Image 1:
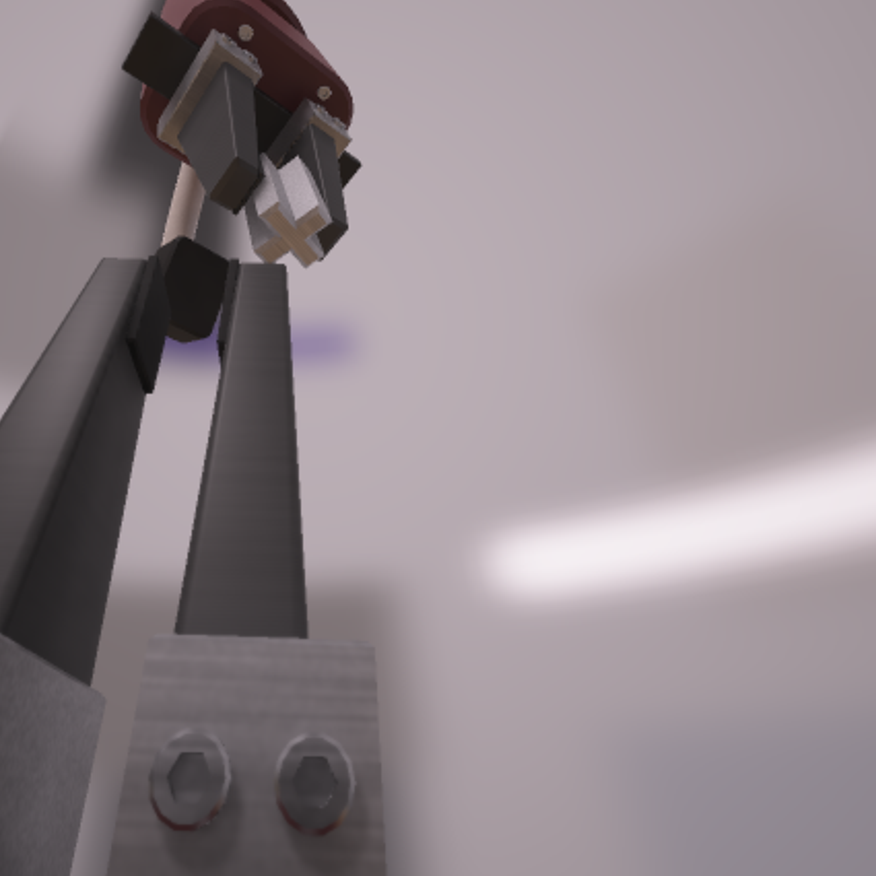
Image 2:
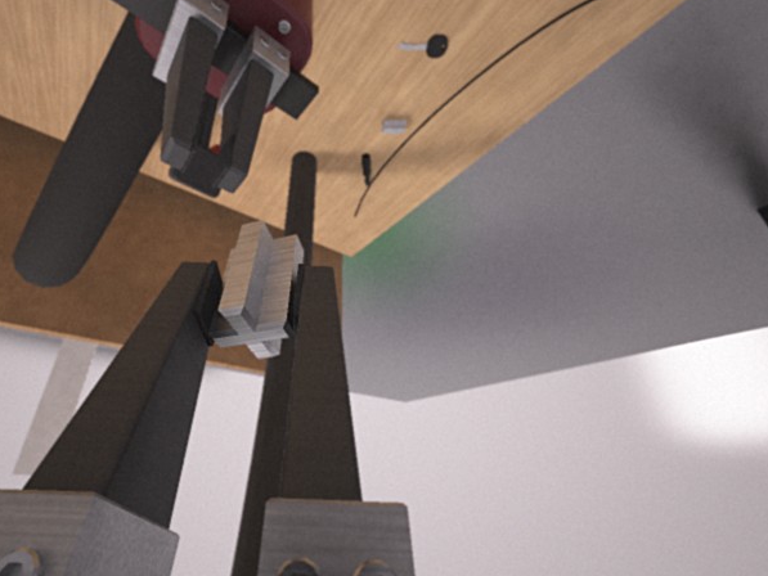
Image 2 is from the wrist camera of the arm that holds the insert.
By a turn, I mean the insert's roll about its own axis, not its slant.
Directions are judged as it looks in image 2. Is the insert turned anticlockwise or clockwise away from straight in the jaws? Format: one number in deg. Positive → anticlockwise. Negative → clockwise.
18

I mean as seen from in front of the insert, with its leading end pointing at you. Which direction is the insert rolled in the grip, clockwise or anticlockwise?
Clockwise

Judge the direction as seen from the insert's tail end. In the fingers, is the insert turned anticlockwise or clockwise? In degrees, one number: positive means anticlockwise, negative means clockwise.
18

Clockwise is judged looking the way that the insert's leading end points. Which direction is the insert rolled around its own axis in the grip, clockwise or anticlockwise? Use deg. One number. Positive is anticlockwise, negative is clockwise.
18
